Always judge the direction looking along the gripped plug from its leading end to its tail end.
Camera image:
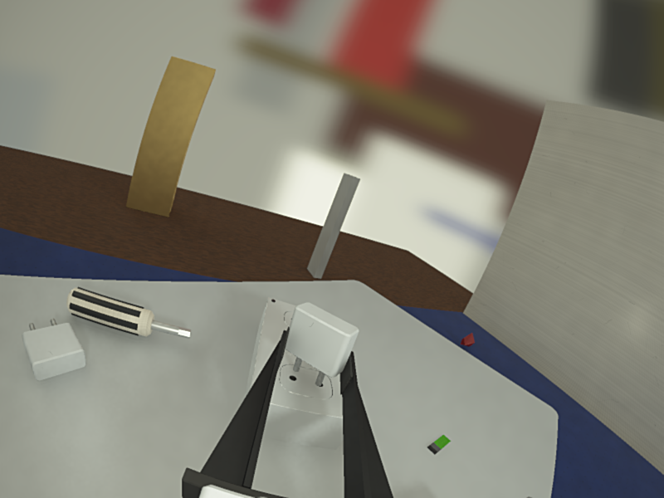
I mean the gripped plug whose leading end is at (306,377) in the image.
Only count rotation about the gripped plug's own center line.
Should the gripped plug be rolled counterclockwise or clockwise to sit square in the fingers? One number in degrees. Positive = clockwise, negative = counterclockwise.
31.8
